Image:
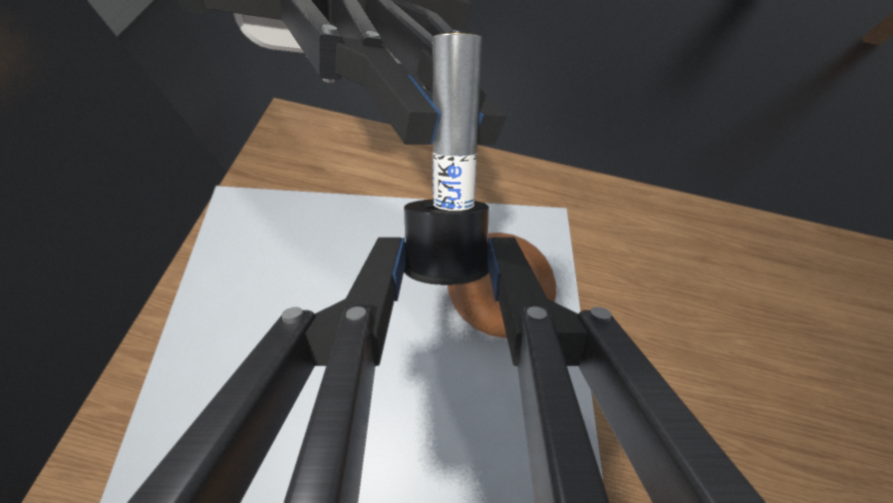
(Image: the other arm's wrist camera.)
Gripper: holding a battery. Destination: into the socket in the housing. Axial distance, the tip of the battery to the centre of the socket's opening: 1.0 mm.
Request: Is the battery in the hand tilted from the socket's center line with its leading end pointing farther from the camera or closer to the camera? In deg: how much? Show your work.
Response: If it were straight, the battery would be seen about 80° from end-on
It's seen about 72° from end-on
Its back end leans 80 - 72 = 8° closer to the camera, so its leading end points farther from the camera
Answer: farther, 8°
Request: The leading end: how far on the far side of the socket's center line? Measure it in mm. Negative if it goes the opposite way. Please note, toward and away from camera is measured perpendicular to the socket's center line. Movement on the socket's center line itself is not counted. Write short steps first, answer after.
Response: Leading end at [453, 204], socket at [446, 205]
Gap along the axis ≈ 1.0 mm
Pushed straight in, it lands at [453, 207]
Its miss has a component of 2.5 px closer to the camera
Scale that way ≈ 0.5 px/mm
Offset = 2.5 / 0.5 = 5.0 mm
Answer: -5.0
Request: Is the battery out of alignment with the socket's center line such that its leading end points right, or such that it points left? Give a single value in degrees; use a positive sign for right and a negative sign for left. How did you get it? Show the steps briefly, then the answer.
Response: Leading end at [453, 204]
50 mm back along its center line: [457, 36]
If it were straight, that would be at [454, 41]
The difference has a component of 2.4 px right
At about 3.39 px/mm, that's 2.4 / 3.39 = 0.7 mm
Its back end leans asin(0.7 / 50) = 1° that way, so its leading end points left
Answer: -1
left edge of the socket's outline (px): [424, 205]
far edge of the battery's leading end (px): [453, 198]
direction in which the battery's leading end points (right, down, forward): [-0.01, 0.90, 0.43]
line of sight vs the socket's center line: 80°
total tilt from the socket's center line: 8°
